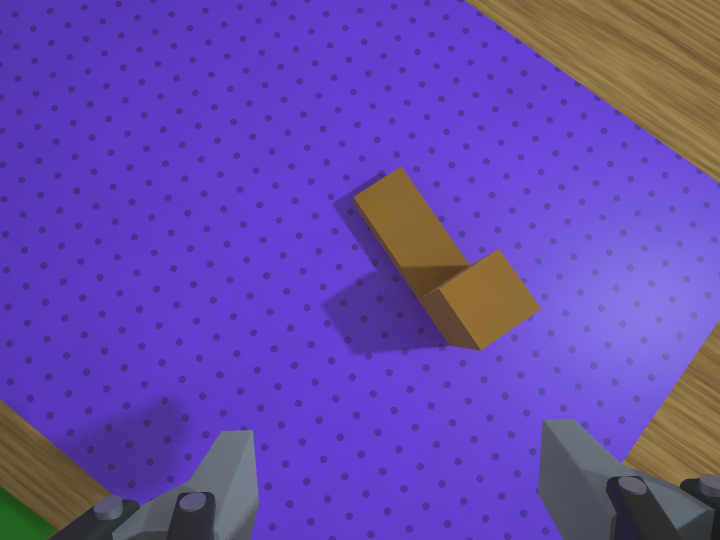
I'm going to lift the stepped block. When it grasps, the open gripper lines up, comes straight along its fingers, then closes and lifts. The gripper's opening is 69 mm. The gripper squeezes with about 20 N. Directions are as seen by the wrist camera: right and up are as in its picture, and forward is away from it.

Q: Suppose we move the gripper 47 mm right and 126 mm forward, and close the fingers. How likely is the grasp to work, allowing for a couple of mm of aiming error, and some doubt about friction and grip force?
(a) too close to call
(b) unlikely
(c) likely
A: b

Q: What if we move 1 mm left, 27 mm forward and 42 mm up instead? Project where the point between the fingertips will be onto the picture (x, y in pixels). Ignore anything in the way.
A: (388, 285)

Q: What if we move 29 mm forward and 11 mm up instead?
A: (391, 388)

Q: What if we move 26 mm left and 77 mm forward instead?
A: (318, 388)

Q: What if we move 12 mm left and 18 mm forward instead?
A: (352, 438)
